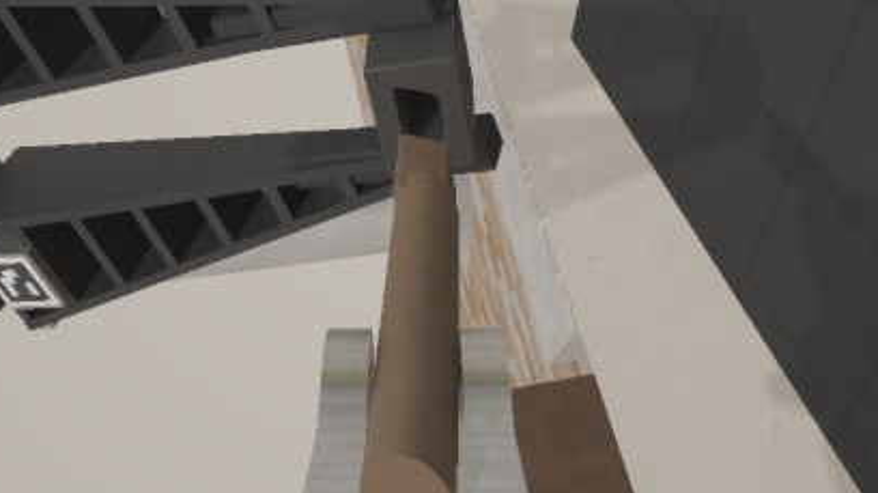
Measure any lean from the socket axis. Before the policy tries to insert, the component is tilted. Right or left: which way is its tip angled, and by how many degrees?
Right, 1.6 degrees

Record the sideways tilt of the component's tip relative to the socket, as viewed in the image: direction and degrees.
Right, 1.6°

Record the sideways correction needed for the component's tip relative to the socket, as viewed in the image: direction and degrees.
Left, 1.6°

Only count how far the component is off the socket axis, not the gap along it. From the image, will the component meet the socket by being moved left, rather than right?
Yes

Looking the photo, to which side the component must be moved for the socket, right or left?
Left

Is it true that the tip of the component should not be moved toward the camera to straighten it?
No

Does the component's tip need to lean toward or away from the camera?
It needs to lean toward the camera.

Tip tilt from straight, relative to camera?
11.2° away from the camera.

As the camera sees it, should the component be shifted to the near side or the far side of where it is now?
the far side

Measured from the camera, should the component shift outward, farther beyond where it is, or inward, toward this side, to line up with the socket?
Outward
